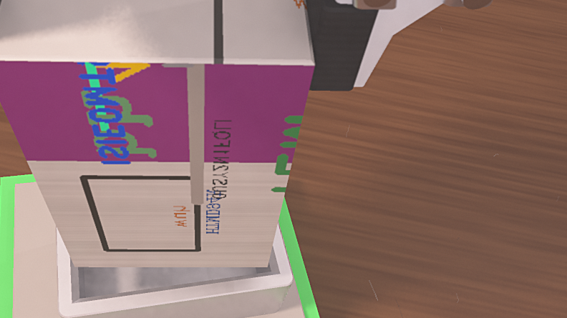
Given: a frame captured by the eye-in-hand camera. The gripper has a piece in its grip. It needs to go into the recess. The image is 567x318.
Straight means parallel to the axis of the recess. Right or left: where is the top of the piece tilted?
left
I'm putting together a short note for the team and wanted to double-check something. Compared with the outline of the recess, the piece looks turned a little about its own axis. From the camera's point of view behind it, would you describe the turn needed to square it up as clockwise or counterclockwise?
Counterclockwise
